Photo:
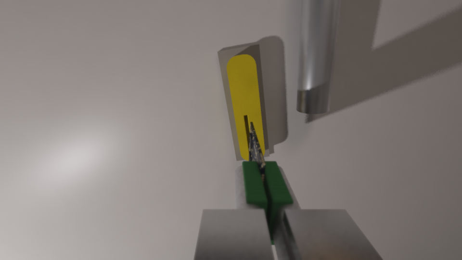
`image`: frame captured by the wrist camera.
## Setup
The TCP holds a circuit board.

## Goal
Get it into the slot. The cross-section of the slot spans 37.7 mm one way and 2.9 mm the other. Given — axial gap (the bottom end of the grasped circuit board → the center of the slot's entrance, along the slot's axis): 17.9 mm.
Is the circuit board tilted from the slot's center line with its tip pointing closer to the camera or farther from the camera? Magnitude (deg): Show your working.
Tip at (250, 144)
20 mm back along its center line: (253, 157)
If it were straight, that would be at (253, 158)
The difference has a component of 0.4 px closer to the camera
At about 1.32 px/mm, that's 0.4 / 1.32 = 0.3 mm
Its rear end leans asin(0.3 / 20) = 1° that way, so its tip points farther from the camera
=> 1 degree farther
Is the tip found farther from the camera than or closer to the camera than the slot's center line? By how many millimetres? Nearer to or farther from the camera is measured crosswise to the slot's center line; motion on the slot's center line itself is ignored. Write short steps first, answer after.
Tip at (250, 144), slot at (248, 136)
Gap along the axis ≈ 17.9 mm
Pushed straight in, it lands at (248, 134)
Its miss has a component of 1.3 px closer to the camera
Scale that way ≈ 1.06 px/mm
Offset = 1.3 / 1.06 = 1.2 mm
=> 1.2 mm closer
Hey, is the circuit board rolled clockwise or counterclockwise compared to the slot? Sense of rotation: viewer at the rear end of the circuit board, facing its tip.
clockwise
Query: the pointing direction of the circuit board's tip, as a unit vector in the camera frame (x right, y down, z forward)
[0.01, -0.36, 0.93]
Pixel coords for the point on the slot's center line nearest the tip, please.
(250, 145)
